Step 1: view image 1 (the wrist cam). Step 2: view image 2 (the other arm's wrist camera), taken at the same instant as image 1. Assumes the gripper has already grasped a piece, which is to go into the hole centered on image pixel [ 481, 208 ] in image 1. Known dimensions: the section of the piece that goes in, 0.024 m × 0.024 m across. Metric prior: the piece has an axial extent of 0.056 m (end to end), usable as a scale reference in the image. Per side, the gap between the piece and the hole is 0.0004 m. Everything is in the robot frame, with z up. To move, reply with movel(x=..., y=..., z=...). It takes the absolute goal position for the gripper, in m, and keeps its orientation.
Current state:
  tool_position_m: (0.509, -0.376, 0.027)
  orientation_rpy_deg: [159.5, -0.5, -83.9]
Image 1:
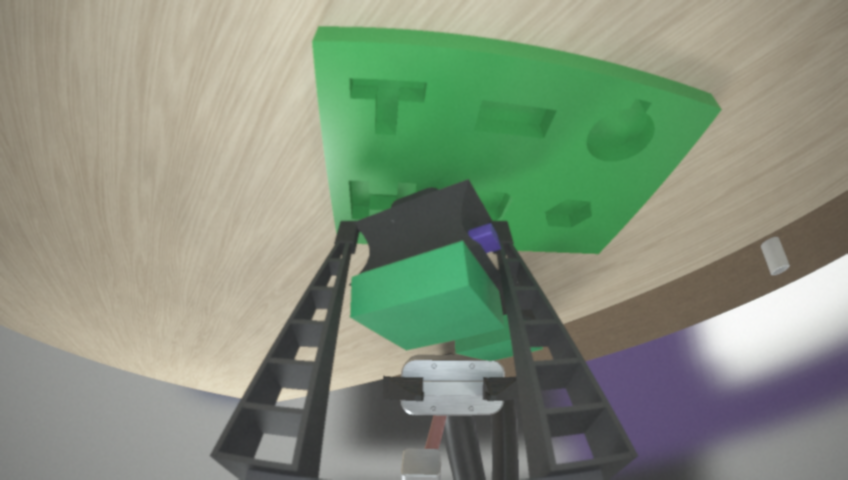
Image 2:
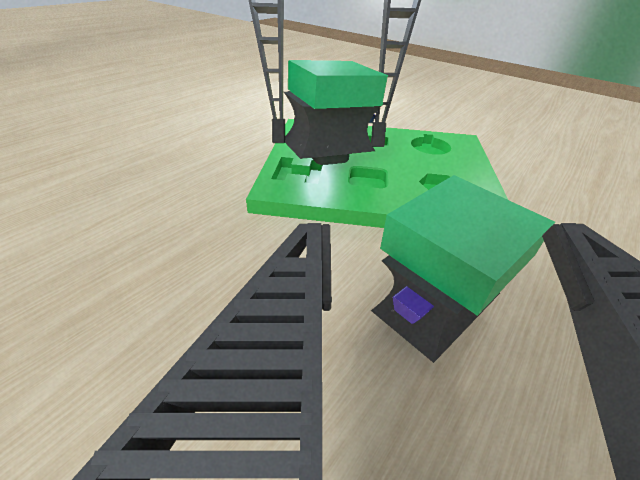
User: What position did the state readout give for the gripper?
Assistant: (0.509, -0.376, 0.027)

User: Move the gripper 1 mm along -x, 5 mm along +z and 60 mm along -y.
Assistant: movel(x=0.508, y=-0.436, z=0.032)
